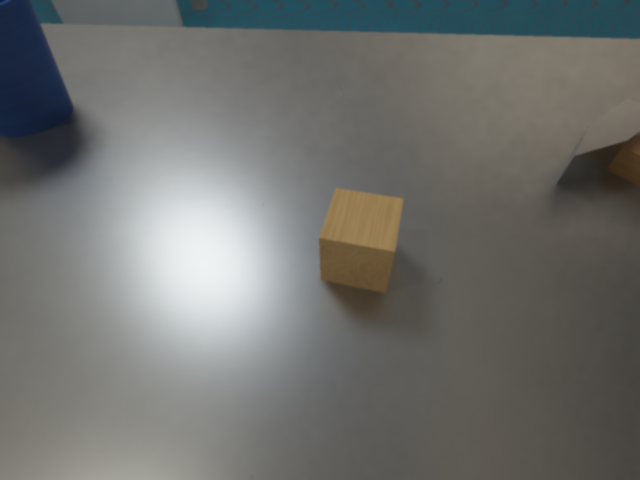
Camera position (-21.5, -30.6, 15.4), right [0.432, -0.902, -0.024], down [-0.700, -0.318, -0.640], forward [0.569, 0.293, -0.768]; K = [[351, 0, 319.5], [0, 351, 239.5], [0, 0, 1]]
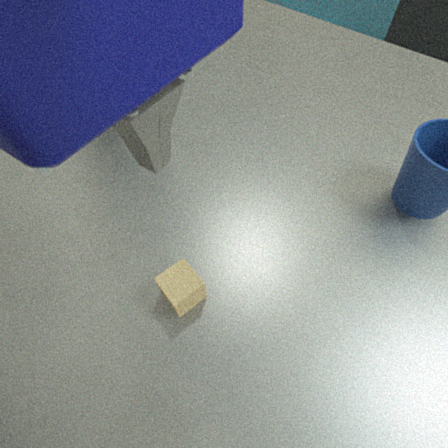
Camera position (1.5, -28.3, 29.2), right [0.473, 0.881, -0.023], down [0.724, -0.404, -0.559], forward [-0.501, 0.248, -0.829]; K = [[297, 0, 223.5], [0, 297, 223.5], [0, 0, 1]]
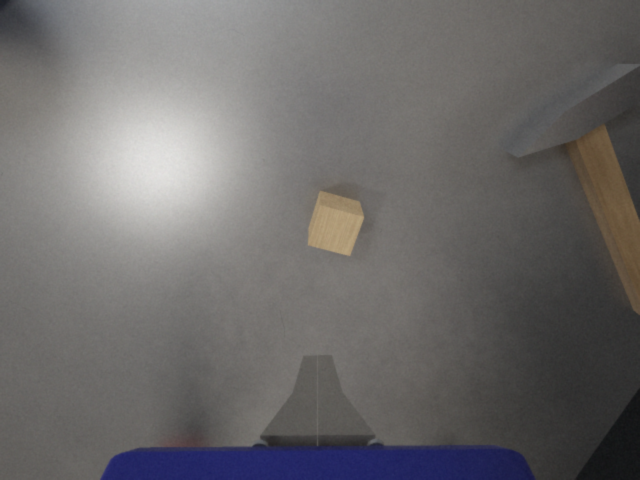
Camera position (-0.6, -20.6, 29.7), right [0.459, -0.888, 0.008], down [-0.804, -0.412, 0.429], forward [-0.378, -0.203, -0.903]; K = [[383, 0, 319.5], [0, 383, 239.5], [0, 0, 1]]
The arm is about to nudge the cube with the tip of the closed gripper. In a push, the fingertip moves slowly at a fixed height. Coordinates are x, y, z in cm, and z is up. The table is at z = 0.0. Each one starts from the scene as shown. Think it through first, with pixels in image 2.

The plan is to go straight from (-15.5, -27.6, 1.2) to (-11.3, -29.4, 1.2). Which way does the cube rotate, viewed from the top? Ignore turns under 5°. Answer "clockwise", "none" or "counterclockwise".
Center of mass: (181, 287)
Path: (160, 252) to (159, 293)
Looking along the push, its line passes 2.3 cm right of the center of mass.
Pushing on the right turns it counterclockwise.
Answer: counterclockwise

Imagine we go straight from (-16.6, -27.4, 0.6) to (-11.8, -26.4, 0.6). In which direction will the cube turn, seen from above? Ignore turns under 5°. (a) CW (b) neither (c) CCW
Center of mass: (181, 287)
Path: (159, 246) to (184, 277)
Looking along the push, its line passes 1.0 cm left of the center of mass.
Pushing on the left turns it clockwise.
Answer: a

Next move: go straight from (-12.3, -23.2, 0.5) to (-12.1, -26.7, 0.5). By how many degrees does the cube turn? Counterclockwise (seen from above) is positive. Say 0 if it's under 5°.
Center of mass: (181, 287)
Path: (210, 261) to (182, 276)
Looking along the push, its line passes 1.6 cm right of the center of mass.
Pushing on the right turns it counterclockwise.
Answer: 26

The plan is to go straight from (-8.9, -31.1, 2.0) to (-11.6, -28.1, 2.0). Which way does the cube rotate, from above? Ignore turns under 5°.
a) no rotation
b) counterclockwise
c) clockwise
Center of mass: (181, 287)
Path: (149, 320) to (168, 281)
Looking along the push, its line passes 1.4 cm left of the center of mass.
Pushing on the left turns it clockwise.
Answer: c
